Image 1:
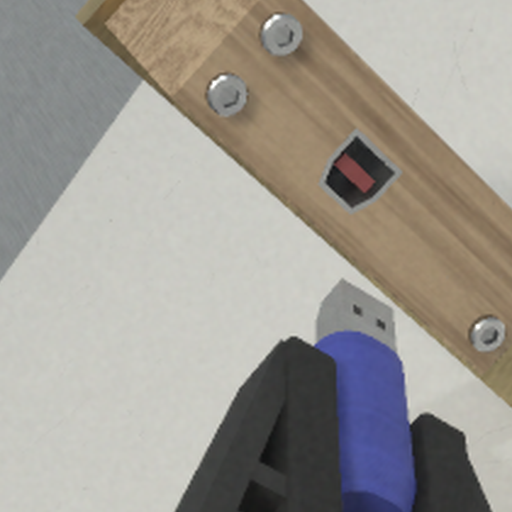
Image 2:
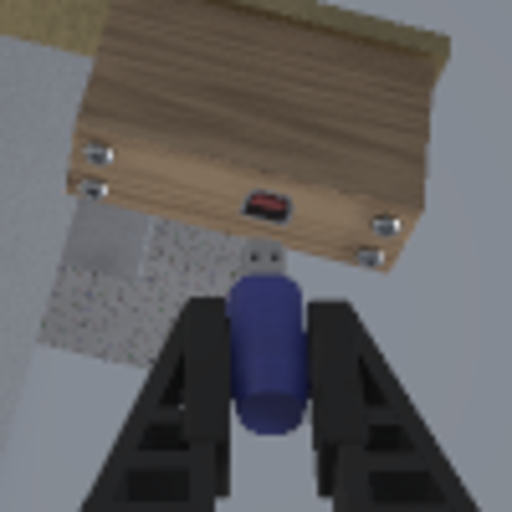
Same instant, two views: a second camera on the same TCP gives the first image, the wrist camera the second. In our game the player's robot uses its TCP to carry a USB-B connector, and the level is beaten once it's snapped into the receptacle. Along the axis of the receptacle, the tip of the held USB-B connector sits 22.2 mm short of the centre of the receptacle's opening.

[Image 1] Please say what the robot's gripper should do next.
Swing the USB-B connector's rear end 17° right and 10° up in the image, pivoting on its tip. Roll it 12° clockwise, as seen from its rear end. Move the USB-B connector 8.7 mm right and 10.1 mm up in the image. Then push it straight in.
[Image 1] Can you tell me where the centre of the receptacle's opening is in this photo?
[357, 175]
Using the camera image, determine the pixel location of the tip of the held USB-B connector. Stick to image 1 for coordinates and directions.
[350, 312]
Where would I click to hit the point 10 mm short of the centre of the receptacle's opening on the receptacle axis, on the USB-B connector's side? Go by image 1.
[382, 198]
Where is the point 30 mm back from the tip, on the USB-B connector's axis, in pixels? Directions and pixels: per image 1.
[359, 462]
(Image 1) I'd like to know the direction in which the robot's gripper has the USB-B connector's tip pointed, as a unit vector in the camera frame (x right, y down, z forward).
[0.01, -0.60, 0.80]
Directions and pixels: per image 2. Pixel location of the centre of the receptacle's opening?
[268, 206]
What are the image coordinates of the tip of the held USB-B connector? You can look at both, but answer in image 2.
[262, 256]
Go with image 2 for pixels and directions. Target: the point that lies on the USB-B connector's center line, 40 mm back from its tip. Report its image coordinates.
[271, 412]
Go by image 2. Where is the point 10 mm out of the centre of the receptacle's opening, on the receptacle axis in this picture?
[260, 247]
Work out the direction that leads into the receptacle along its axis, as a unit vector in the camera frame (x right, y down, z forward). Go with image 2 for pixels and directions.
[0.16, -0.81, 0.57]
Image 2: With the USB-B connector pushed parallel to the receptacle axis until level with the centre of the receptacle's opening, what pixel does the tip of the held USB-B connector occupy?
[279, 160]
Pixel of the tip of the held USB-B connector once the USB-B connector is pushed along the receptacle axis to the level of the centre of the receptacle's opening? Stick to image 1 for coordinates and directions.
[296, 250]
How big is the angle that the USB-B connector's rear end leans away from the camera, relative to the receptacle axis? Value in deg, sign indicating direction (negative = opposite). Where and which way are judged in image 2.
-19
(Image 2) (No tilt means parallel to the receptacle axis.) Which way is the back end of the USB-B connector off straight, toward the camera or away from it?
Toward the camera, by 19°.
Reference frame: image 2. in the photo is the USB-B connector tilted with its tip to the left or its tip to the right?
left
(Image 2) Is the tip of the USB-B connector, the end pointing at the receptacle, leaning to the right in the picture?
No
